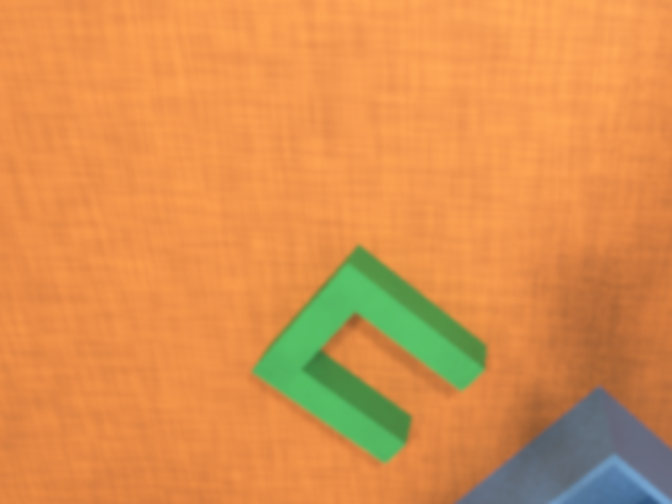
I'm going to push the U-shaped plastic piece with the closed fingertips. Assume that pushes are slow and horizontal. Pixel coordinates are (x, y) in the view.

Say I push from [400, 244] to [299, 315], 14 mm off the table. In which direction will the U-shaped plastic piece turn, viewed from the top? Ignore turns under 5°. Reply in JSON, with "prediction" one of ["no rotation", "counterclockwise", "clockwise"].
{"prediction": "counterclockwise"}

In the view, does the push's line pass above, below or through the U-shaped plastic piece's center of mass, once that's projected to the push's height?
Above it

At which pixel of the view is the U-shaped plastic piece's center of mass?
[361, 349]

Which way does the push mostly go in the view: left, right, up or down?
left
